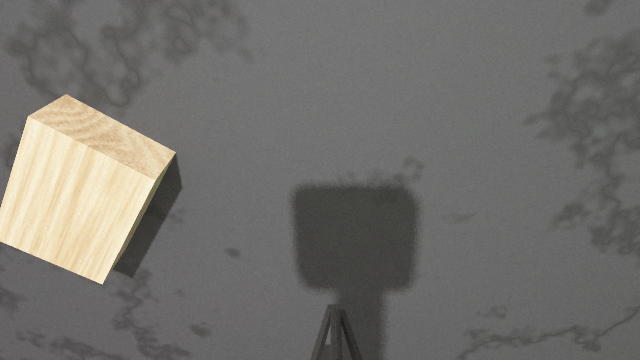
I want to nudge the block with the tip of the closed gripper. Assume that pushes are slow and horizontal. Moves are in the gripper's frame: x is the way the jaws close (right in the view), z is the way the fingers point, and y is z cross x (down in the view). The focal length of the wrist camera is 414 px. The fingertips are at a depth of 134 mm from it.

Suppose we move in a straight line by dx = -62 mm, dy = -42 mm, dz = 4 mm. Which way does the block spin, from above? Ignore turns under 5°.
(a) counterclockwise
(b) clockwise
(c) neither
c
